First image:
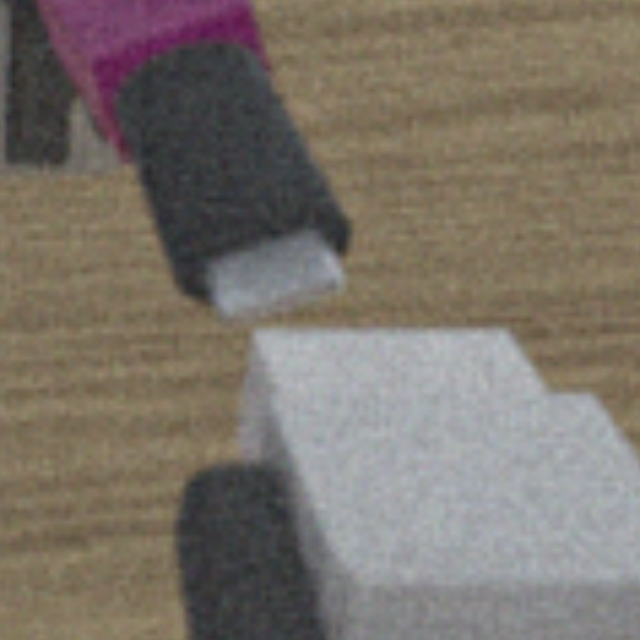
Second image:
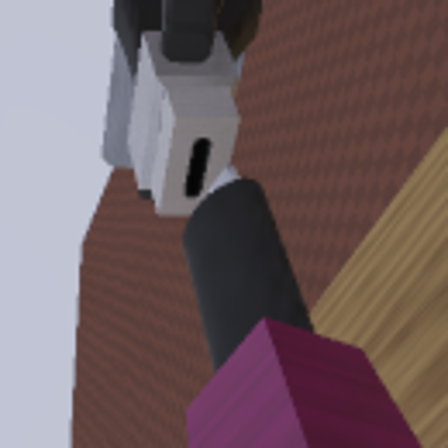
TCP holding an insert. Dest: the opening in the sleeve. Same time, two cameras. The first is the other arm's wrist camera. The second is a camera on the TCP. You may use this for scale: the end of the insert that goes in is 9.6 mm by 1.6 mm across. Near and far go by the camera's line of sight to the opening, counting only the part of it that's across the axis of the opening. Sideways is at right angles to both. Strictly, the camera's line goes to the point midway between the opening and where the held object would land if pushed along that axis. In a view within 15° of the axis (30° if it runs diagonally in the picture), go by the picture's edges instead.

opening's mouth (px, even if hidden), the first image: [369, 386]
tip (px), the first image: [283, 303]
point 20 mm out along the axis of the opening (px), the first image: [292, 236]
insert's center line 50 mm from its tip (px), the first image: [158, 25]
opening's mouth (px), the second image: [197, 168]
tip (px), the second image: [214, 191]
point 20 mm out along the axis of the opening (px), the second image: [224, 254]
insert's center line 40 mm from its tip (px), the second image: [279, 408]
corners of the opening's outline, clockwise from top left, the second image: [195, 139], [211, 139], [199, 196], [184, 196]
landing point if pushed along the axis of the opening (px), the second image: [200, 149]
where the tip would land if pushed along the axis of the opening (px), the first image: [322, 385]

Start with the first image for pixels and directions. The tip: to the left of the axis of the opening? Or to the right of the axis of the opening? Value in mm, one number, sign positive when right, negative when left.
-2.8

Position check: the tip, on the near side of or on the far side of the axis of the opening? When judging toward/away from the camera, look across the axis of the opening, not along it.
near side

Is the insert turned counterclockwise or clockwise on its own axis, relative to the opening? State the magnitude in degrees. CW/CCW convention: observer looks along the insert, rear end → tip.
clockwise, 22 degrees

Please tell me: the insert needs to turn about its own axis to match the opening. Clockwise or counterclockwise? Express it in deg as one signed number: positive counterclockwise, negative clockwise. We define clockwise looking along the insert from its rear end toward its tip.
22

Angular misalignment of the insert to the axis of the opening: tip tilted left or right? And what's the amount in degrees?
0 degrees

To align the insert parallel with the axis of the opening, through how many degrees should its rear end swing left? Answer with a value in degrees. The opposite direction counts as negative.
0
